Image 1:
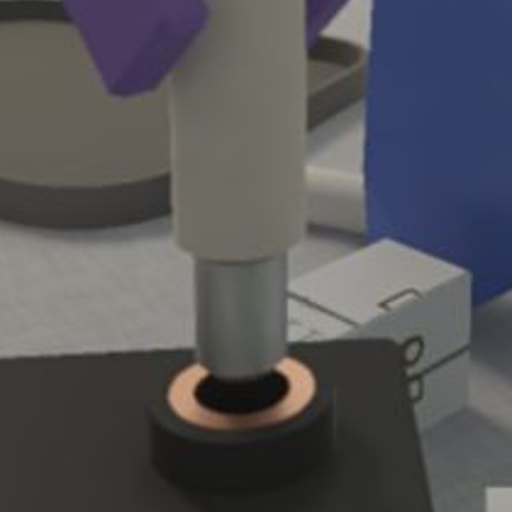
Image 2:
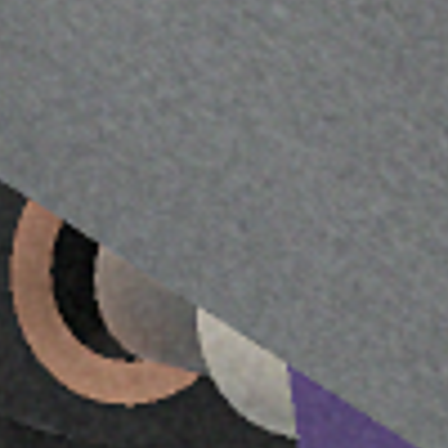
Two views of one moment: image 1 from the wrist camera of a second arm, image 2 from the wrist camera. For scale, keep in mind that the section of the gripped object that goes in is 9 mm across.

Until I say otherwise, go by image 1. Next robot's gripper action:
It's lined up and straight, so slide it straight in.

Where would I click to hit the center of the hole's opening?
(242, 389)

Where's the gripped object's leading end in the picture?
(242, 365)

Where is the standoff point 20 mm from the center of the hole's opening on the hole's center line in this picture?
(239, 199)

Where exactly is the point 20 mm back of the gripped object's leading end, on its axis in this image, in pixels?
(239, 173)

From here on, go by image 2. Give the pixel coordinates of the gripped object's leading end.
(159, 272)

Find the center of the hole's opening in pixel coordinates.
(133, 267)

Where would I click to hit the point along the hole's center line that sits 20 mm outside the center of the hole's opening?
(353, 311)

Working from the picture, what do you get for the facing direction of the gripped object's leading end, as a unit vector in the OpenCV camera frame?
[-0.58, -0.19, 0.79]

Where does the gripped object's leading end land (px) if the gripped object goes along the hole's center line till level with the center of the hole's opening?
(133, 267)

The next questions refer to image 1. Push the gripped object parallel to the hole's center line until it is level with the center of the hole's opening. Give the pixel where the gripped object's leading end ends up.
(242, 389)
